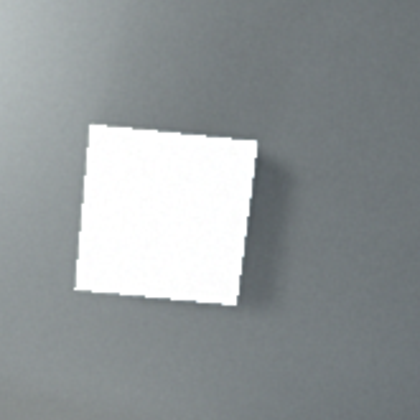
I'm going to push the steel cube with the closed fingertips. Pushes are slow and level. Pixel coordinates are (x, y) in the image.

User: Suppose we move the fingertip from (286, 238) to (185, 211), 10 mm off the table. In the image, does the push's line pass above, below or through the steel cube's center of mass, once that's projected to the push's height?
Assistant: Through it

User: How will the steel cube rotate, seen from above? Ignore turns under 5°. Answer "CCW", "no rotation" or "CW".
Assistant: no rotation
